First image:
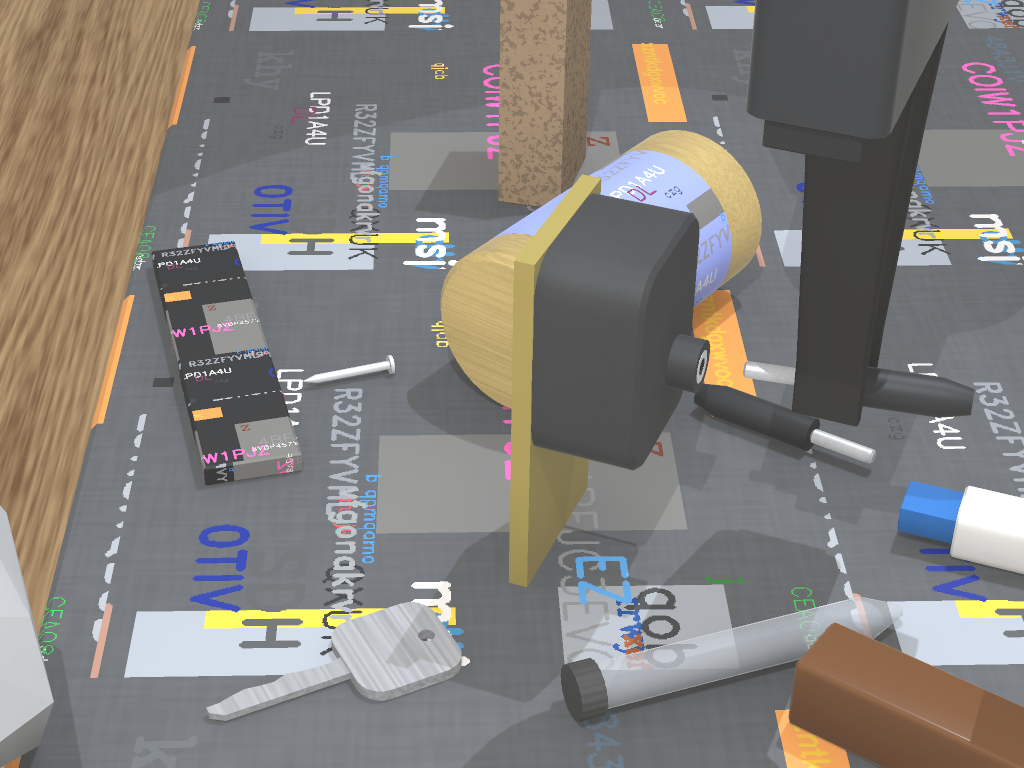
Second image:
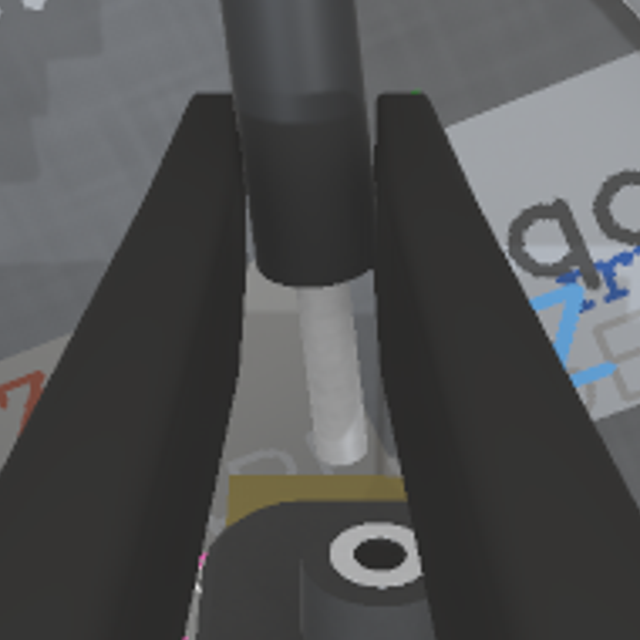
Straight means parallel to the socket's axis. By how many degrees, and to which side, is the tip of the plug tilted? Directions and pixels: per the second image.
6° to the right
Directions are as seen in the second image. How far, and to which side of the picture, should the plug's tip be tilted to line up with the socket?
6° to the left
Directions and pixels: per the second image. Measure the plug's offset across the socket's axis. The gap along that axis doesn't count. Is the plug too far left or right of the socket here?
left
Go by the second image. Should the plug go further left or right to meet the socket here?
right
